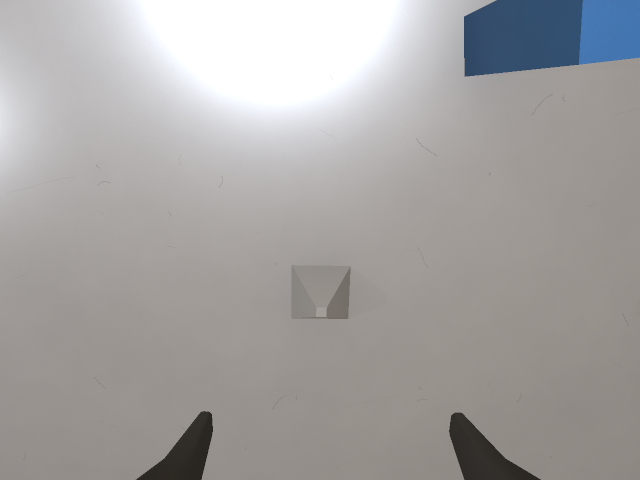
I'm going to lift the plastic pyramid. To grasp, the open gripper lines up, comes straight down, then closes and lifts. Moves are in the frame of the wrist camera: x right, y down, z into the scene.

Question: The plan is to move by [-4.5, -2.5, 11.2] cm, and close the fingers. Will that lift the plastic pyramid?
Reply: No
